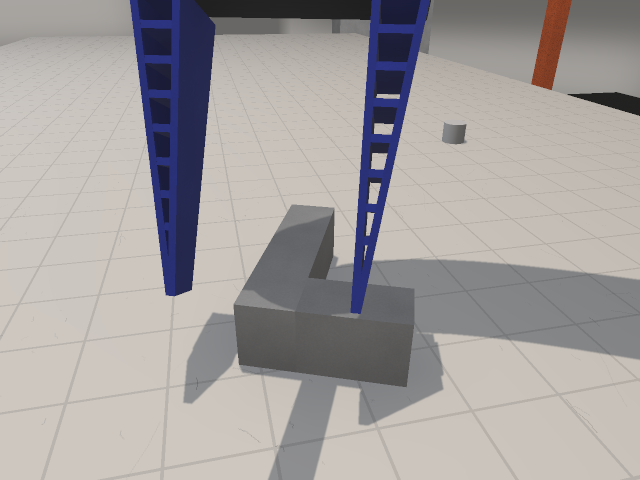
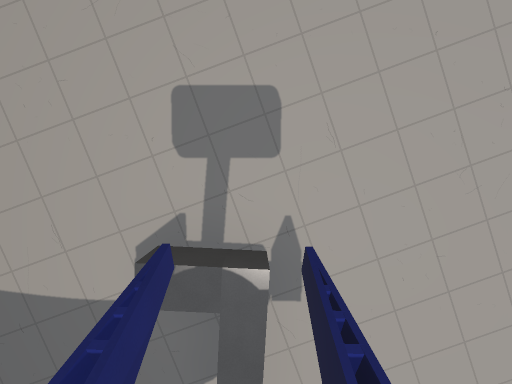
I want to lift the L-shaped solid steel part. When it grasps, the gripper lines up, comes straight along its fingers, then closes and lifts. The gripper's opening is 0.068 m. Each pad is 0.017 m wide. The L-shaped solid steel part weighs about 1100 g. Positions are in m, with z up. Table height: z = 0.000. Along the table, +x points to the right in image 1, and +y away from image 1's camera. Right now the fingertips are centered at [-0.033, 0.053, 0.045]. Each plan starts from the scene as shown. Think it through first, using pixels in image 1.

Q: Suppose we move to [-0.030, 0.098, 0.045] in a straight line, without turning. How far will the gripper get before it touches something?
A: Path of the gripper's tip: [265, 300] to [281, 246]
Height above the table: 0.045 m to 0.045 m
Nothing is in the way.
Answer: All the way

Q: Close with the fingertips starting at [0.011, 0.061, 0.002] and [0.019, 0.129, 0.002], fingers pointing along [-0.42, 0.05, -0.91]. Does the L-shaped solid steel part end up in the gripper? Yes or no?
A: Open fingertips: [368, 369] and [372, 287]
Their height above the table: 0.002 m
Way in: a finger hits the L-shaped solid steel part at [413, 316].
Answer: No

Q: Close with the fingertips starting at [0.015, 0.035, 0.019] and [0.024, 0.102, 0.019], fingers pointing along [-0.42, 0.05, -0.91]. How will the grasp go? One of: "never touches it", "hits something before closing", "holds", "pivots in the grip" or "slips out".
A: Open fingertips: [388, 385] and [388, 288]
Their height above the table: 0.019 m
Way in: clear.
The fingers overlap it by 0.018 m from their tips.
Width at the pads: 0.027 m
Once gripped, the pads press on it head-on.
Weight: about 1100 g
Center of mass: [310, 290]
That's more twist than the pads can resist.
Answer: pivots in the grip

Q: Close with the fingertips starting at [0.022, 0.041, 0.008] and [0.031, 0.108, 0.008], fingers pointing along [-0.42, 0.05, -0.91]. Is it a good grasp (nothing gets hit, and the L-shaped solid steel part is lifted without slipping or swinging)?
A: Open fingertips: [402, 394] and [398, 299]
Their height above the table: 0.008 m
Way in: clear.
The fingers overlap it by 0.025 m from their tips.
Width at the pads: 0.026 m
Once gripped, the pads press on it head-on.
Weight: about 1100 g
Center of mass: [310, 290]
That's more twist than the pads can resist.
Answer: No.

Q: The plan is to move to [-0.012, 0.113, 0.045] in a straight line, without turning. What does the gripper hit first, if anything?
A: Path of the gripper's tip: [265, 300] to [319, 232]
Height above the table: 0.045 m to 0.045 m
Nothing is in the way.
Answer: Nothing
